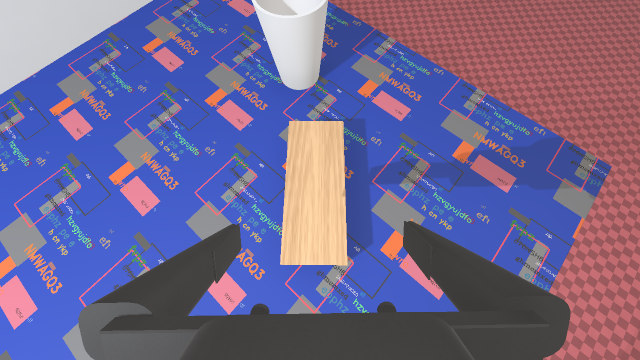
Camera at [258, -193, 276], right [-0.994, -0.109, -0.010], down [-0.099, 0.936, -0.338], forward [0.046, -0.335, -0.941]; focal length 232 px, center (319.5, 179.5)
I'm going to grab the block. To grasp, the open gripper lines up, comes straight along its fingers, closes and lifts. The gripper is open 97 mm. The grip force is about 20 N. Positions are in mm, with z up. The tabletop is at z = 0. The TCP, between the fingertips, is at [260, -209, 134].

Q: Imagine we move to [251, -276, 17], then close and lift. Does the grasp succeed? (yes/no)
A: no

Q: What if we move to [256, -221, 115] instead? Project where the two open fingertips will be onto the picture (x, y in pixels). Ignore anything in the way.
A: [259, 221] and [400, 219]

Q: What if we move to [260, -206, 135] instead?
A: [239, 240] and [403, 237]

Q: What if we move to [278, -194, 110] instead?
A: [220, 258] and [364, 256]

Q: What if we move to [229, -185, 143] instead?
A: [283, 287] and [469, 284]

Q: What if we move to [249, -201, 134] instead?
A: [256, 251] and [422, 249]

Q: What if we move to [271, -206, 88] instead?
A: [245, 244] and [369, 242]

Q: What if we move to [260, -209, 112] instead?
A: [251, 239] and [392, 237]
